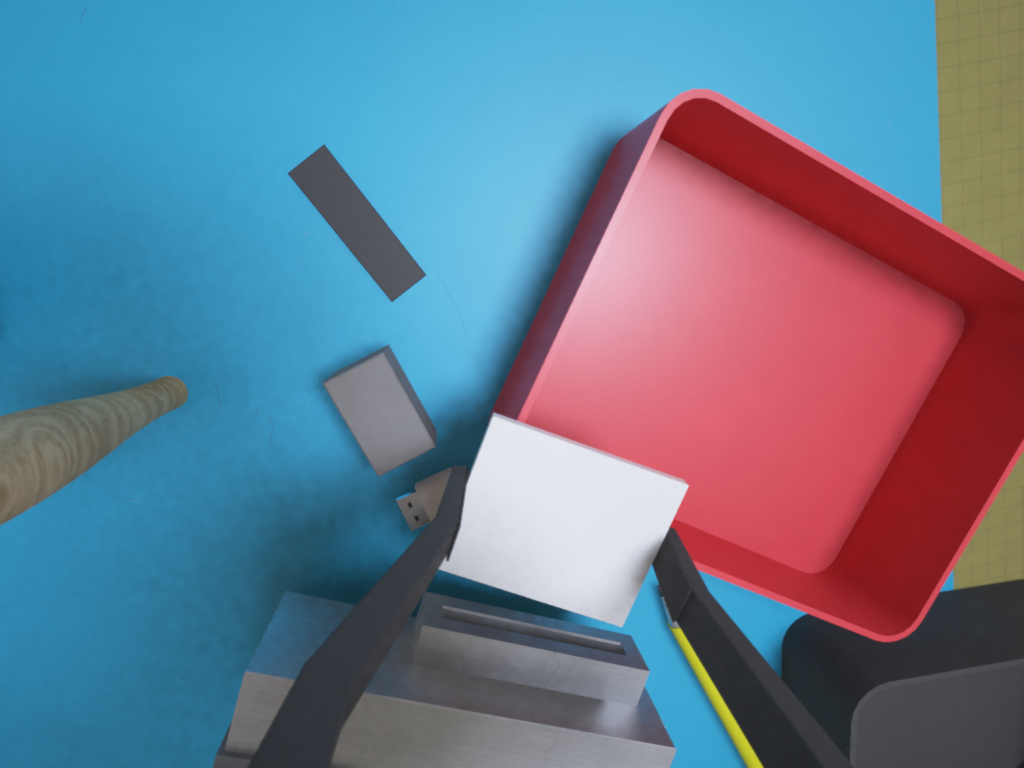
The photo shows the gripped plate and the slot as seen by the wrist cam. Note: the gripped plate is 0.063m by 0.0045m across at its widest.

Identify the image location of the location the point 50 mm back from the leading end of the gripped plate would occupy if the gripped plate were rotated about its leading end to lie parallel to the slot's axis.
[578, 448]

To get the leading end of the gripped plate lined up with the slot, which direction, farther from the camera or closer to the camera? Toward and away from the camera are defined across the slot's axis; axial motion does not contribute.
farther

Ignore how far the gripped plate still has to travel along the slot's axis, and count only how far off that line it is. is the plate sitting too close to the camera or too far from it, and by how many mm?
too close to the camera, 11.4 mm

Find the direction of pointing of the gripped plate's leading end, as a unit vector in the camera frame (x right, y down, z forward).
[-0.35, 0.91, 0.19]

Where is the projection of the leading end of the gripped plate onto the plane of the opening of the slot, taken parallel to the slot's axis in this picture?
[513, 642]

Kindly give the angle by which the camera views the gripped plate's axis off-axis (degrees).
61 degrees

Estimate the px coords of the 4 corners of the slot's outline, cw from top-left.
[443, 606], [619, 643], [624, 654], [443, 616]

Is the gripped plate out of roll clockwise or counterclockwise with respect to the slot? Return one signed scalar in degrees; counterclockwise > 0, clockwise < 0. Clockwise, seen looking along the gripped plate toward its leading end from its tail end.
-4

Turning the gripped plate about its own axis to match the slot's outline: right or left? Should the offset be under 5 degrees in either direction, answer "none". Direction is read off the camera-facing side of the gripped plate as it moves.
none

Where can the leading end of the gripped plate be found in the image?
[529, 594]

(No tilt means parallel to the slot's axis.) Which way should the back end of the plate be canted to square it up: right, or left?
It should be canted left.

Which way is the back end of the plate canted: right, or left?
It's canted right.

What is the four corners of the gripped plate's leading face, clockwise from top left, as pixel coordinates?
[436, 560], [618, 618], [621, 627], [434, 568]

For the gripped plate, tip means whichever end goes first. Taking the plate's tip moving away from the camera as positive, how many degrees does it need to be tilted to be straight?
-2°

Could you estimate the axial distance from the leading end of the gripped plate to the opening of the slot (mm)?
17.2 mm

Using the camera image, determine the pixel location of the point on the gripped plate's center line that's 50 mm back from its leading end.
[589, 453]

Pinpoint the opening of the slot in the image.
[535, 630]
